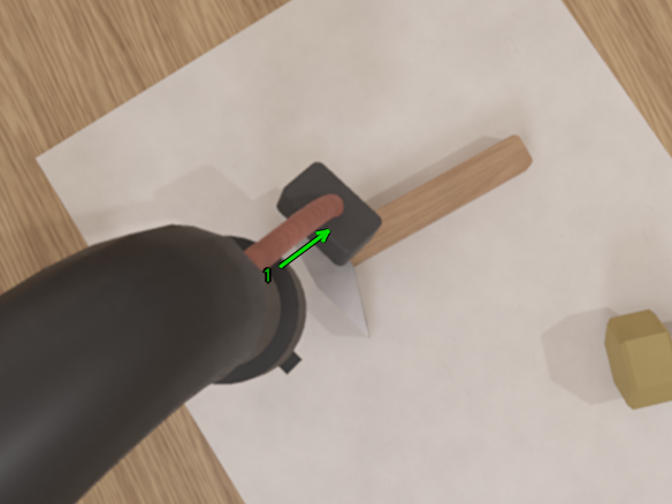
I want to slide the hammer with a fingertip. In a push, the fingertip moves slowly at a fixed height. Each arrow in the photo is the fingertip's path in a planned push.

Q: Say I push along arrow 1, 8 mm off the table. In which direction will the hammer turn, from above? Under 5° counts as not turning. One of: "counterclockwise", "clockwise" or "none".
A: clockwise
